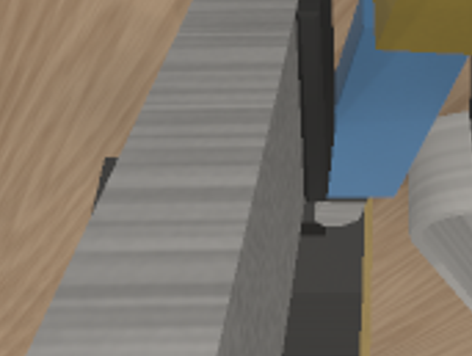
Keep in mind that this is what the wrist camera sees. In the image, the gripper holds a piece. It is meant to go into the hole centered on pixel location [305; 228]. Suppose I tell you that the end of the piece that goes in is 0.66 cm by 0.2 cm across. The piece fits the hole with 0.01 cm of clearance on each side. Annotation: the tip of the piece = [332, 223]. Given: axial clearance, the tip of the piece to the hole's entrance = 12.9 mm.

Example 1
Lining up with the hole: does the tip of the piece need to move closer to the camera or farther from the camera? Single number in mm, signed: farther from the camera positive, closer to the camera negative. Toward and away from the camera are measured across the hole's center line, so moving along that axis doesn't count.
+4.3
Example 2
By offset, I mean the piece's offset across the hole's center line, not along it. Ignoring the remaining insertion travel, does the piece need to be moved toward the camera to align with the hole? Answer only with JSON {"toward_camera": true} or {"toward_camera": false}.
{"toward_camera": false}
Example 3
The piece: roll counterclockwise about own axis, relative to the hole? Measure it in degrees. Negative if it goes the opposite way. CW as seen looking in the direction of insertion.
+3
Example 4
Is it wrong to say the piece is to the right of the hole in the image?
No
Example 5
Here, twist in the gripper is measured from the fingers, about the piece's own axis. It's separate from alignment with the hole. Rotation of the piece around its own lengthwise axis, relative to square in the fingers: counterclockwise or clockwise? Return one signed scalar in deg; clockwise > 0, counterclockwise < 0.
-3
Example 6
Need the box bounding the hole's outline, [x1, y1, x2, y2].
[284, 221, 326, 235]
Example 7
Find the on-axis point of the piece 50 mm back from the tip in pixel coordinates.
[400, 61]
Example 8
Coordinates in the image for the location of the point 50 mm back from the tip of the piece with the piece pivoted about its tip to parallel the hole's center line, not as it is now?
[328, 56]
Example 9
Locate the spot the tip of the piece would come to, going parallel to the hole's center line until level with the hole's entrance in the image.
[333, 252]
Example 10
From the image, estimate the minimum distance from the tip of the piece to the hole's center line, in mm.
6.1 mm
